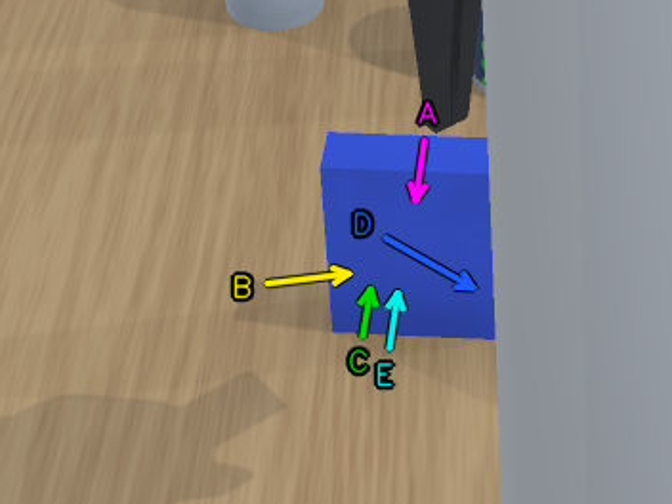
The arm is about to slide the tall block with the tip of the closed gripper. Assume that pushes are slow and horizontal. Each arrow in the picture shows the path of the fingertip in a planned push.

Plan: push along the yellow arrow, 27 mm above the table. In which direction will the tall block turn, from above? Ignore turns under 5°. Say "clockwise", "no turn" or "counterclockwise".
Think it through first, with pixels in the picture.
The push goes from [267, 283] to [348, 273].
In the picture, it goes mostly right.
The center of mass is at [418, 238]. Projected to the push's height, it's at [419, 266].
The push's line passes through the center of mass.
Pushing right, through the center of mass, slides it with almost no turn.
Answer: no turn
